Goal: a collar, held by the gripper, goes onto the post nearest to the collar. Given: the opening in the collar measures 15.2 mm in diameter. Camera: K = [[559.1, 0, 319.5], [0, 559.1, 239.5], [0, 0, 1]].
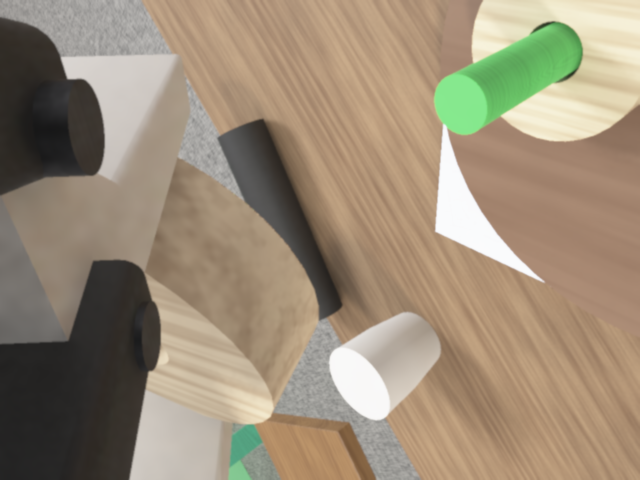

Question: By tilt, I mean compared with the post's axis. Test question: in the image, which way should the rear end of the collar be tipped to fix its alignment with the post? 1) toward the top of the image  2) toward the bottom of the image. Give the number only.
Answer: 1

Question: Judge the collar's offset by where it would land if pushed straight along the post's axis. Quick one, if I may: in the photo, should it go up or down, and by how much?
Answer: Down, 1 mm

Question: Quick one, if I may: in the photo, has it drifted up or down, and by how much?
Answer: Up, 1 mm

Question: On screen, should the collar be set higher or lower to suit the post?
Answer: lower

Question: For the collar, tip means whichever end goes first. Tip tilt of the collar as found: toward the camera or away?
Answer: As found, the tip is tilted 7° away from the camera.

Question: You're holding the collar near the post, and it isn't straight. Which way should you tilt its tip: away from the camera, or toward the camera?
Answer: toward

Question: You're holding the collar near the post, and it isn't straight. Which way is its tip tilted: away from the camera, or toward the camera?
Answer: away

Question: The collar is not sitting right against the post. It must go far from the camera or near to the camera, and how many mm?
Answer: Near to the camera, by 1 mm.

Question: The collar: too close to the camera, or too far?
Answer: Too far
